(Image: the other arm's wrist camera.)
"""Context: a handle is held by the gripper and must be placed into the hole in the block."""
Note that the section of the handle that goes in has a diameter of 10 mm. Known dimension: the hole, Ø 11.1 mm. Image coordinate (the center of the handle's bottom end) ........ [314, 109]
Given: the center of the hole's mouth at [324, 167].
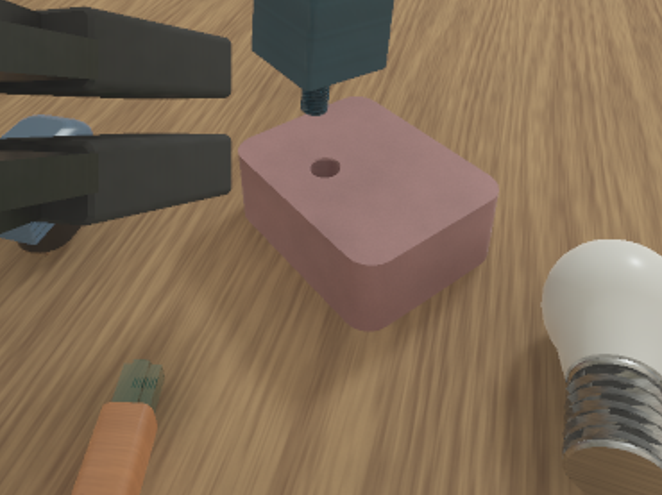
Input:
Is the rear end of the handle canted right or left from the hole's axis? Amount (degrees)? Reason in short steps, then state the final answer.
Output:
Bottom at [314, 109]
30 mm back along its center line: [320, 31]
If it were straight, that would be at [312, 31]
The difference has a component of 8.3 px right
At about 3.07 px/mm, that's 8.3 / 3.07 = 2.7 mm
Its rear end leans asin(2.7 / 30) = 5° that way, so its bottom points left
Answer: right, 5°
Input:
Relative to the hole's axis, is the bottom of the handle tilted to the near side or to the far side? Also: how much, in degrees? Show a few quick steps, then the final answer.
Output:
Bottom at [314, 109]
30 mm back along its center line: [320, 31]
If it were straight, that would be at [312, 31]
The difference has a component of 0.7 px to the far side
At about 1.37 px/mm, that's 0.7 / 1.37 = 0.5 mm
Its rear end leans asin(0.5 / 30) = 1° that way, so its bottom points to the near side
Answer: near side, 1°
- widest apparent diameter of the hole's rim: 30 px
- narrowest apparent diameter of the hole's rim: 18 px
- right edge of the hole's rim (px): [339, 167]
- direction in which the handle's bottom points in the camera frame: [-0.07, 0.84, 0.54]
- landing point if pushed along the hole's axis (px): [315, 169]
